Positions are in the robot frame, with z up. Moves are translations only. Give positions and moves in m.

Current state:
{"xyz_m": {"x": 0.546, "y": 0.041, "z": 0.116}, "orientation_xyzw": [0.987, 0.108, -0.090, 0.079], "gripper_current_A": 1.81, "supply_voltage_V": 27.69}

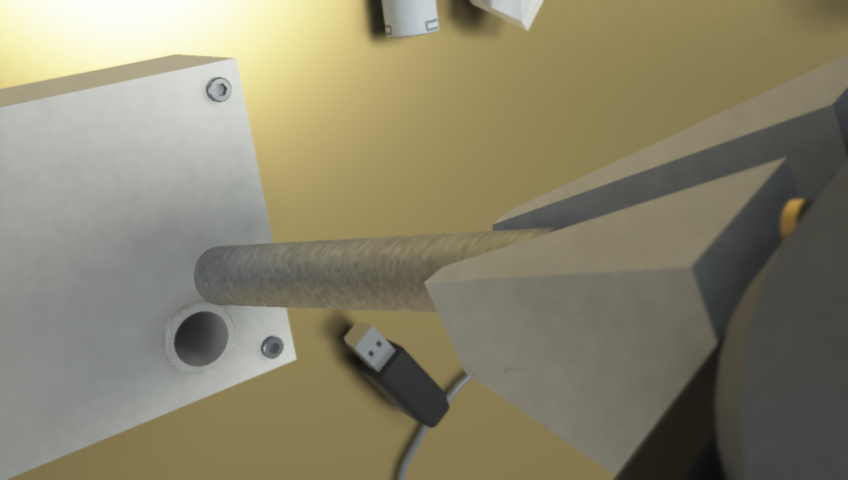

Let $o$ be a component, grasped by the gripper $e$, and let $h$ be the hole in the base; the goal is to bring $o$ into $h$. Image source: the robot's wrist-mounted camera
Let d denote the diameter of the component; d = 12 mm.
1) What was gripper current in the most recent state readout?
1.81 A
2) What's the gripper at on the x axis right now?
0.546 m
